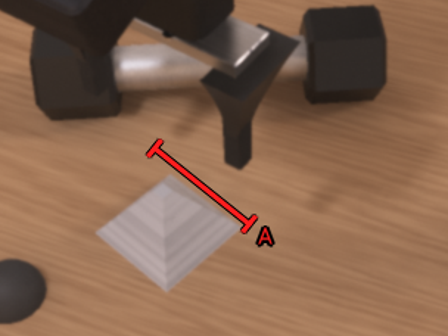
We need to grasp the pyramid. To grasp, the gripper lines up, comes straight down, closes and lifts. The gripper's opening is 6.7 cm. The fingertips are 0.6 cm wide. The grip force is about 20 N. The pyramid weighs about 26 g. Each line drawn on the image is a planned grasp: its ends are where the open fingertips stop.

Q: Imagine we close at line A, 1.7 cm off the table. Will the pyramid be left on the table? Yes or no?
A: Yes
